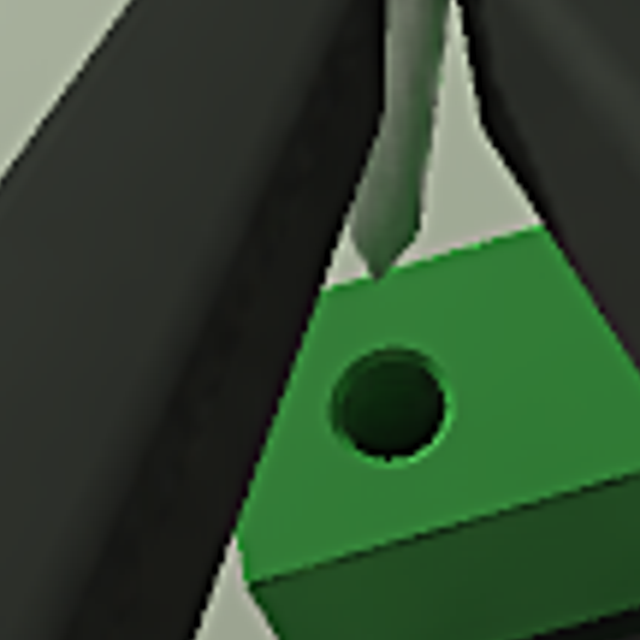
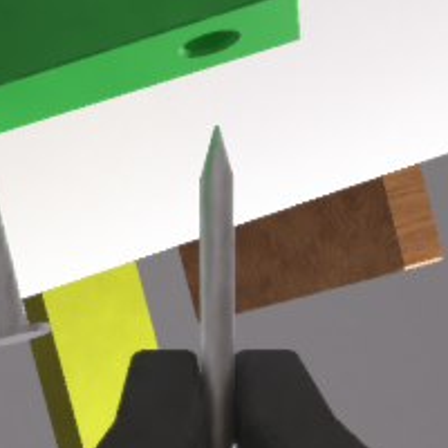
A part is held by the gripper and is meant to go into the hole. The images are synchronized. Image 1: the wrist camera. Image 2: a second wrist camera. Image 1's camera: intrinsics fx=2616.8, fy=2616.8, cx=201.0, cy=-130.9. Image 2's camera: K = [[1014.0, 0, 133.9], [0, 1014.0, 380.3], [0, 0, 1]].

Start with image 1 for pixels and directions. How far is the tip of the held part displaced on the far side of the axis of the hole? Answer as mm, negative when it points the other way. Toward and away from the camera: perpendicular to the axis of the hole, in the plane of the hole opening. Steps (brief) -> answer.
Image 1: tip at (376, 275), hole at (391, 406)
Image 2: tip at (216, 126), hole at (209, 44)
Let g be the gap along the axis, d the offset away from image 1's camera, and s the offset to the right in image 1
s ≈ 2.5 mm
In image 1 it looks 7.6 mm out along the axis: 0.43 g + 0.9 d - 0.02 s = 7.6
In image 2 it looks 10.2 mm out along the axis: 0.95 g + 0.31 d + 0.06 s = 10.2
Solving: g = 9.2 mm, d = 4.1 mm
=> 4.1

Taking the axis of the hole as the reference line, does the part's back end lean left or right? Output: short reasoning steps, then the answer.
Tip at (376, 275)
30 mm back along its center line: (407, 10)
If it were straight, that would be at (268, 24)
The difference has a component of 131.9 px right
At about 18.9 px/mm, that's 131.9 / 18.9 = 7.0 mm
Its back end leans asin(7.0 / 30) = 13° that way, so its tip points left
=> Right

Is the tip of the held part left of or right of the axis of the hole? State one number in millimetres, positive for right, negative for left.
2.5
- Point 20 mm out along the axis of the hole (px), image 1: (327, 266)
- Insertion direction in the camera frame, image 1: [0.24, 0.57, 0.79]
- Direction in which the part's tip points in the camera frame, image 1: [0.00, 0.59, 0.81]
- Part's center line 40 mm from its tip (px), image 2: (217, 430)
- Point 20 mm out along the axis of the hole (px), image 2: (248, 195)
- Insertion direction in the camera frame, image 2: [-0.24, -0.97, 0.03]
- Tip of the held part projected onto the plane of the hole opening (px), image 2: (199, 58)
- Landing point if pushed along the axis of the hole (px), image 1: (403, 338)
